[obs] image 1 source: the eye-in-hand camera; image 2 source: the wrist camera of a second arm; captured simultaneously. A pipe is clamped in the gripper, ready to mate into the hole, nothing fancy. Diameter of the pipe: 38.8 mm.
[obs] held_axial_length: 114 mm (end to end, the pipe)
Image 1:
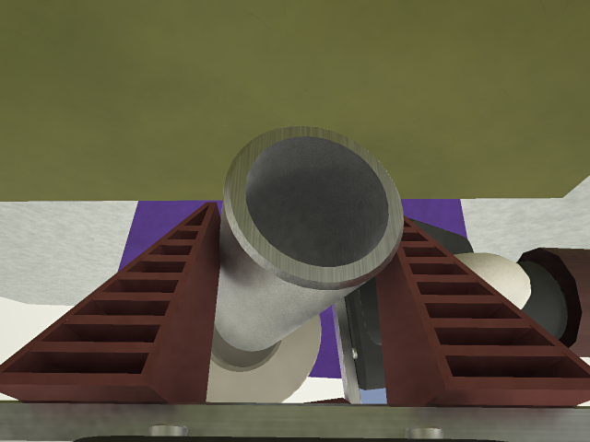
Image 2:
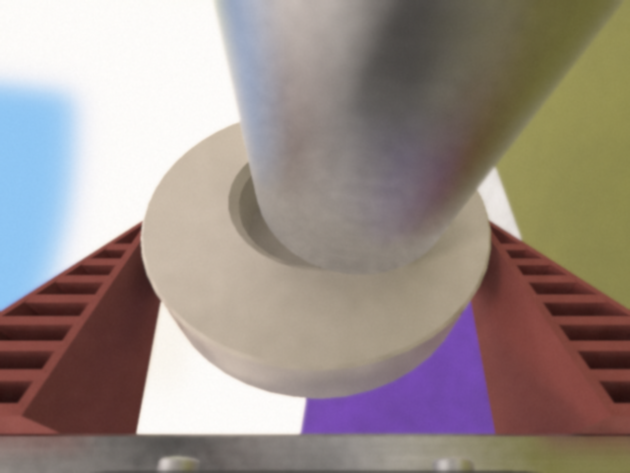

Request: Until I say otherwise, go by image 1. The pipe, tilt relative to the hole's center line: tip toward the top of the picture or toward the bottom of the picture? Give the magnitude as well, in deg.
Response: down, 3°
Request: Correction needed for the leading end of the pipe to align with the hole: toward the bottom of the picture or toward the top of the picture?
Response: down
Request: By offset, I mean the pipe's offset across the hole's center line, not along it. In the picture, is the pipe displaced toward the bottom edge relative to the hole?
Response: No
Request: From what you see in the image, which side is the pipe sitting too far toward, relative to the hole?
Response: The right
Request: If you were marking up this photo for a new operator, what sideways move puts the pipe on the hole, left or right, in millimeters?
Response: Left, 6.3 mm
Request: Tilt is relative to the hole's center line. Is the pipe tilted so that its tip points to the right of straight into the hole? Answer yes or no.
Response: no
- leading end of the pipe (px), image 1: [253, 309]
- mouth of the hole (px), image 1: [242, 326]
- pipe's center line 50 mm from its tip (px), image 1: [269, 281]
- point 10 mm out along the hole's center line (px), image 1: [239, 323]
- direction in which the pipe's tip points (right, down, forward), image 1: [-0.23, 0.44, 0.87]
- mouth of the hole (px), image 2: [322, 192]
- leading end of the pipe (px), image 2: [354, 181]
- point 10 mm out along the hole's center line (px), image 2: [323, 158]
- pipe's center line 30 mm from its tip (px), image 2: [384, 44]
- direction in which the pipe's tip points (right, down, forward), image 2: [-0.03, 0.44, 0.90]
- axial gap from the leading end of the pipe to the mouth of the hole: 9.8 mm
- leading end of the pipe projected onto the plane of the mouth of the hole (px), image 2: [351, 215]
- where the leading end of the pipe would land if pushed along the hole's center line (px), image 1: [255, 312]
